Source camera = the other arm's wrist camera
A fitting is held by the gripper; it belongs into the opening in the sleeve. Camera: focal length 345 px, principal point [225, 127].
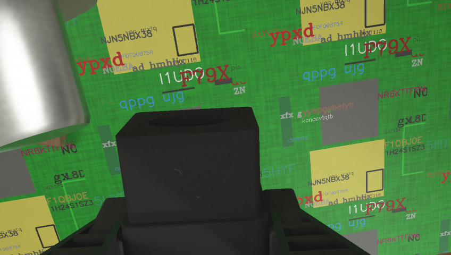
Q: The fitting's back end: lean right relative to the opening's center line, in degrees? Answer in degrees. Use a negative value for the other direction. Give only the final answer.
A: -7
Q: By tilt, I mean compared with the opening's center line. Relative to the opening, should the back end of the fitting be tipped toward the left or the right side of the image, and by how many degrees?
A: Toward the right side, 7 degrees
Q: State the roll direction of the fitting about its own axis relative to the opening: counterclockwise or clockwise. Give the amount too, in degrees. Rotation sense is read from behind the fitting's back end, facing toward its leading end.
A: 21 deg clockwise
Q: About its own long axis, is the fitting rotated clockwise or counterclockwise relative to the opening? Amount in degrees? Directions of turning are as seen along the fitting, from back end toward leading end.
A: 21 deg clockwise
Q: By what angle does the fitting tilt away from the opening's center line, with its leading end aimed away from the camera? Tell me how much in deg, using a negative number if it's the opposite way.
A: -20
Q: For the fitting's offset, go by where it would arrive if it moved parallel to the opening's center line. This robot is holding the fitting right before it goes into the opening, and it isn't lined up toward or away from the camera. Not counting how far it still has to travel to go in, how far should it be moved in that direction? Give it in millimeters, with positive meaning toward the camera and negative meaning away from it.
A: -19.8 mm
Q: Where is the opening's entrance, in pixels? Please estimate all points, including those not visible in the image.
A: [190, 120]
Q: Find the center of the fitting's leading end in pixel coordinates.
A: [37, 139]
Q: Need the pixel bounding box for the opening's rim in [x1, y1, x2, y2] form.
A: [147, 114, 232, 126]
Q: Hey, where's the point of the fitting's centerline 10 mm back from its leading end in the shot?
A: [18, 67]
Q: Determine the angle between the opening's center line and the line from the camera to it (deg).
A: 74
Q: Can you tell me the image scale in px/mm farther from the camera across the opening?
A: 1.5
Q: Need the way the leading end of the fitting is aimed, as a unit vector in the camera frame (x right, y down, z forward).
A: [0.27, 0.96, 0.00]
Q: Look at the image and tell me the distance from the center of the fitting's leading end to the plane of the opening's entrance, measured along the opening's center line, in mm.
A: 5.8
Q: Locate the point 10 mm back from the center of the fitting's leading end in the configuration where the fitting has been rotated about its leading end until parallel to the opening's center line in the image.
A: [20, 63]
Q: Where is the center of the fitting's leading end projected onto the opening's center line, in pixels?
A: [188, 92]
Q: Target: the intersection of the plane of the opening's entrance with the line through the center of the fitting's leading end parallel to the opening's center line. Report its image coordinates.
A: [46, 178]
